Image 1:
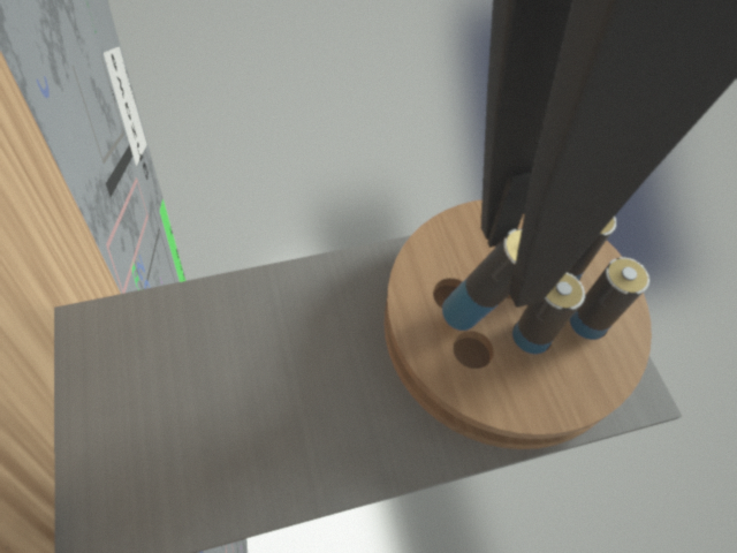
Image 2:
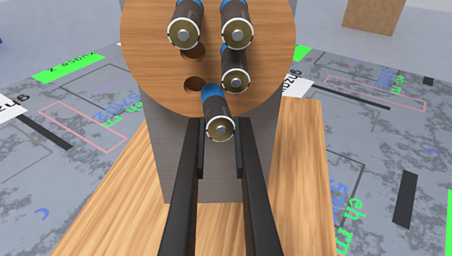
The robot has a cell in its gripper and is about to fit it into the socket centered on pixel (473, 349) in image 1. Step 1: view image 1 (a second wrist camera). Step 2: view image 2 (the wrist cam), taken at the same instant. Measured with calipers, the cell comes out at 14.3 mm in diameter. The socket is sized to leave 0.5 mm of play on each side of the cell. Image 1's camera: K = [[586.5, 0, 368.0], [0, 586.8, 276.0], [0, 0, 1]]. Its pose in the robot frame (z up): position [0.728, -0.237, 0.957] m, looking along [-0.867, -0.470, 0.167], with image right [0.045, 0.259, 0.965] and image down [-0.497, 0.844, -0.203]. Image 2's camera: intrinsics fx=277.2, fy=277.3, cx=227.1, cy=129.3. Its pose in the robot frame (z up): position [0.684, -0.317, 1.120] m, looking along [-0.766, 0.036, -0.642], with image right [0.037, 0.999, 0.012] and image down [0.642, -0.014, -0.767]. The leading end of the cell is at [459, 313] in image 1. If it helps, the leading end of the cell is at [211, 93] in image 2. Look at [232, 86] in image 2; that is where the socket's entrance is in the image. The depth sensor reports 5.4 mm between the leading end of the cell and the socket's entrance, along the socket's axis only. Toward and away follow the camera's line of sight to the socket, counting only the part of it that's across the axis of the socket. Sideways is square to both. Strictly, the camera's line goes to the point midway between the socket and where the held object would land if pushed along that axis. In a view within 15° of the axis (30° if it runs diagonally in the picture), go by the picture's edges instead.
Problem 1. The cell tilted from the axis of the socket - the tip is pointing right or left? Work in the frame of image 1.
left
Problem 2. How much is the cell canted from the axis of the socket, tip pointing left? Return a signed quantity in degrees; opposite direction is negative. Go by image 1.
13
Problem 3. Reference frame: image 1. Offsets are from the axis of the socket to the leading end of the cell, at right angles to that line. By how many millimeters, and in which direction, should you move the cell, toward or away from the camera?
8.7 mm toward the camera
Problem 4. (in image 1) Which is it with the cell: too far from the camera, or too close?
Too far from the camera, 8.7 mm.
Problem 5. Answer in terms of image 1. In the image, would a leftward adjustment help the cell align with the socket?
No
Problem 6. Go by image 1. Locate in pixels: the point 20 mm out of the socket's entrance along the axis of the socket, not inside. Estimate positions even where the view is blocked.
[484, 326]
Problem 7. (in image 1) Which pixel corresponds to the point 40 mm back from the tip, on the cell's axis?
[510, 264]
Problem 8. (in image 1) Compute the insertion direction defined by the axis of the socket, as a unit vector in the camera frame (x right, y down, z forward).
[-0.04, 0.50, 0.86]
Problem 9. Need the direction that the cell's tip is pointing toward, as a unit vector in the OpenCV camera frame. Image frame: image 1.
[-0.27, 0.44, 0.86]
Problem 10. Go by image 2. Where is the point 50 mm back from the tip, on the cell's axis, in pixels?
[220, 129]
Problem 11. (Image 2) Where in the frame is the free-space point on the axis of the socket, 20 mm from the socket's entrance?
[233, 103]
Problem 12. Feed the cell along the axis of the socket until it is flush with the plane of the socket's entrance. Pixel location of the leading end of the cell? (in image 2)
[211, 88]
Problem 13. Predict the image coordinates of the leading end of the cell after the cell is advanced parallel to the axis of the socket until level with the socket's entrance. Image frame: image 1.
[456, 319]
